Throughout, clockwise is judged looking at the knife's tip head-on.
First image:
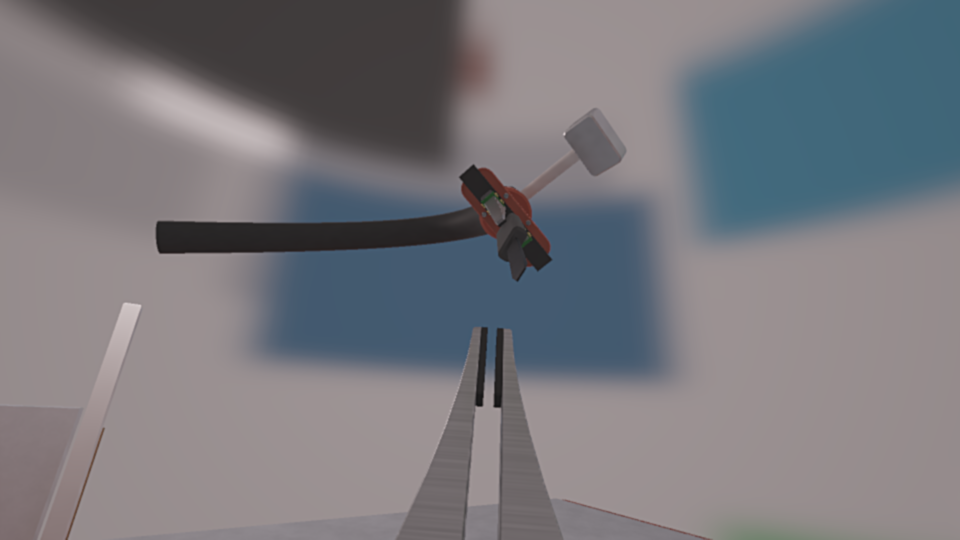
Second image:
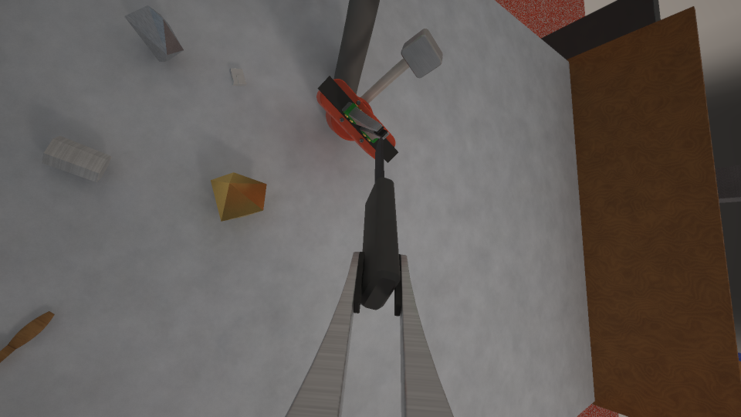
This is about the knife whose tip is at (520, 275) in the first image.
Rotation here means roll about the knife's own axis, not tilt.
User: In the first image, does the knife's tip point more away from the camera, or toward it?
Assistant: toward
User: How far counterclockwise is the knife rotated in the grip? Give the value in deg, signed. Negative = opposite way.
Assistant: +19
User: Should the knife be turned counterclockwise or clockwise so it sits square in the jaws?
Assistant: clockwise
